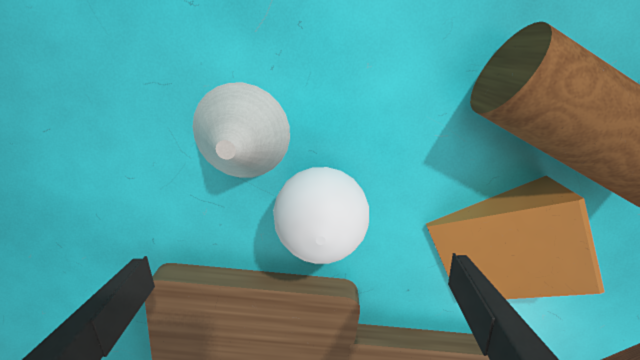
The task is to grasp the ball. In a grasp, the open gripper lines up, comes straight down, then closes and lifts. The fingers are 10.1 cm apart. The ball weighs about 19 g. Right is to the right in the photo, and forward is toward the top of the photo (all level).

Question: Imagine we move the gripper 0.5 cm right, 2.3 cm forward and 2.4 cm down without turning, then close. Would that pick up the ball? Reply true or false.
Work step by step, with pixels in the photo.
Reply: Open fingertips: [183, 182] and [449, 178]
Their height above the table: 2.6 cm
Way in: clear.
The fingers overlap it by 0.9 cm from their tips.
They meet a corner or a slope.
That's too steep for friction to hold.
Answer: false

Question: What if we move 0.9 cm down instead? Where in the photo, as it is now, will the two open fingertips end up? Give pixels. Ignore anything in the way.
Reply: [163, 255] and [441, 252]
